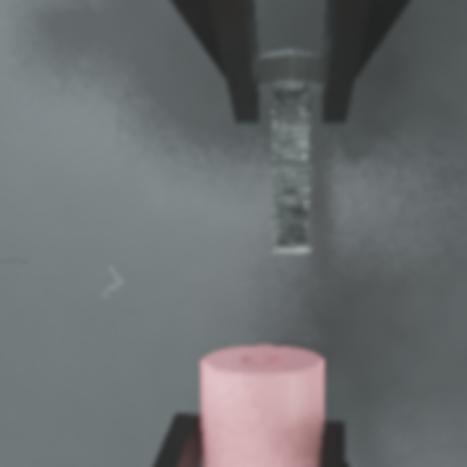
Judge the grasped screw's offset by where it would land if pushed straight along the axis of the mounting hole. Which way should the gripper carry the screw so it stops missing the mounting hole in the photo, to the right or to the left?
It should carry it to the left.
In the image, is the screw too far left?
No
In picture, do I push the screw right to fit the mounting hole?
No
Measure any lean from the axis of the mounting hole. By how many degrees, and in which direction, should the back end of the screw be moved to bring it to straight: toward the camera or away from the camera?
7°, toward the camera
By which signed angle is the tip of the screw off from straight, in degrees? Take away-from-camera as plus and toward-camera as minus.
-7°
